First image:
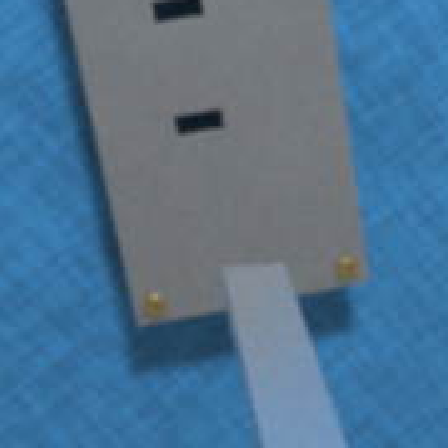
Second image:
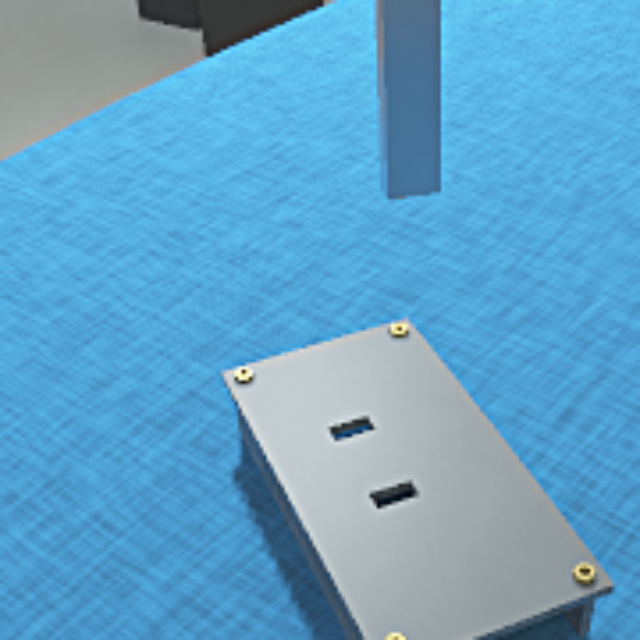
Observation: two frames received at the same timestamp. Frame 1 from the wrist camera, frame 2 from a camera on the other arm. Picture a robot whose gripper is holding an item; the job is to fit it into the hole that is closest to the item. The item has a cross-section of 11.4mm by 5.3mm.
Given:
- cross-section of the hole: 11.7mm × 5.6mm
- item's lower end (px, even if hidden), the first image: (253, 276)
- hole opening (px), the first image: (199, 124)
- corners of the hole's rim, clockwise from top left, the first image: (173, 117), (221, 108), (224, 130), (178, 139)
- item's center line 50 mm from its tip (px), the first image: (290, 412)
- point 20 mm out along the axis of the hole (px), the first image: (204, 150)
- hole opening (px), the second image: (394, 494)
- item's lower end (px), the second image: (410, 192)
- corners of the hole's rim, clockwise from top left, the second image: (369, 494), (410, 481), (419, 494), (378, 508)
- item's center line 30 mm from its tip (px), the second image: (408, 59)
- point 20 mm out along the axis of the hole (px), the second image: (392, 437)
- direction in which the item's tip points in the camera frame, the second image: [0.07, 0.69, 0.72]
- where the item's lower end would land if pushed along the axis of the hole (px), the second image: (414, 495)
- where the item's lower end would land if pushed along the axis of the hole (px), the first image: (220, 130)

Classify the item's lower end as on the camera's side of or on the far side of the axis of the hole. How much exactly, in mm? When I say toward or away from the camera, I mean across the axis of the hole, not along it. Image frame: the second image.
camera's side, 0.3 mm

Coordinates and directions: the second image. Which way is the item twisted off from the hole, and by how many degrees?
Clockwise, 8°

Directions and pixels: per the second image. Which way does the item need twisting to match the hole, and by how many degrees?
Counterclockwise, 8°

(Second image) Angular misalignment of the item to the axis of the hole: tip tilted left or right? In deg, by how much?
left, 1°

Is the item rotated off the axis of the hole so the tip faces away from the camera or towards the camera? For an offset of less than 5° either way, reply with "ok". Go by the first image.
ok

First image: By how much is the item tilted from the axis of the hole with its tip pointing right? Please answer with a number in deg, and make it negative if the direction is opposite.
-1

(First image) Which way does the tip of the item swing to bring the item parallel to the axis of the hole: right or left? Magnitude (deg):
right, 1°
